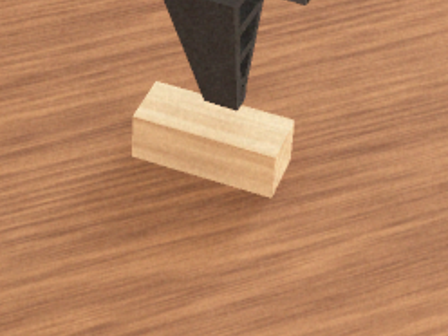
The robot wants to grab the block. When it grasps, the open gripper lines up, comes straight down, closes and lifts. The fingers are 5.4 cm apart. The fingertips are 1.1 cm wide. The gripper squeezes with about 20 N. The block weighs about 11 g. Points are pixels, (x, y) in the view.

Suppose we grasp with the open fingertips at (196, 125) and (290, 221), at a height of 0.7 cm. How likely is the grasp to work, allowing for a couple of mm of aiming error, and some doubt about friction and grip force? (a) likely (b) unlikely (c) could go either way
b
